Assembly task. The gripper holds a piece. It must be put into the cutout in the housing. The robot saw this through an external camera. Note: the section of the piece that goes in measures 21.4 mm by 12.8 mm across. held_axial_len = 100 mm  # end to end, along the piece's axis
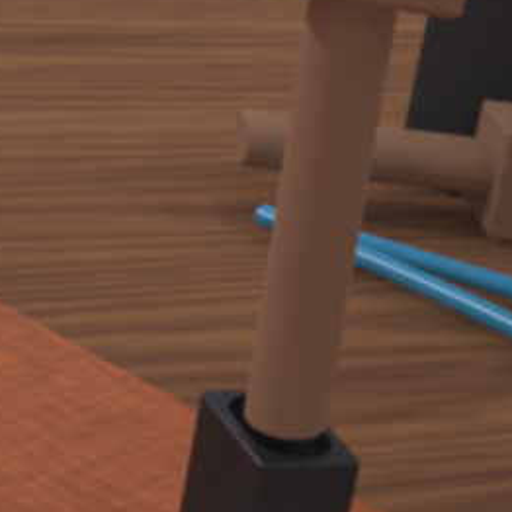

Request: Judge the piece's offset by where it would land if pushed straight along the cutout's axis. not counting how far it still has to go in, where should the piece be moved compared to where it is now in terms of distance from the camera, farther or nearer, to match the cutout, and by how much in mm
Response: farther, 3.9 mm

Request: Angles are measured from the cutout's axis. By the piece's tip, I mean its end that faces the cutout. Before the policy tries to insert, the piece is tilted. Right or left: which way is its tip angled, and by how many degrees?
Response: Right, 2 degrees

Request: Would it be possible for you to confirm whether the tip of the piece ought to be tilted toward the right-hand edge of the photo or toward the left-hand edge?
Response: It ought to be tilted toward the left-hand edge.

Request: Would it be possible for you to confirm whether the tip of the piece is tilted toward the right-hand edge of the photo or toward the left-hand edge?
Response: It is tilted toward the right-hand edge.

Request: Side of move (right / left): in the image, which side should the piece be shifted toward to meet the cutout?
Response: Left

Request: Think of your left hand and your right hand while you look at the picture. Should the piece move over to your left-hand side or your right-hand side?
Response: It should move over to the left-hand side.

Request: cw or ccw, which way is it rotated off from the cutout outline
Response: cw

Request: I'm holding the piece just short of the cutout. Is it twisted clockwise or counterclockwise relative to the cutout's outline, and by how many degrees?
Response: Clockwise, 28 degrees.
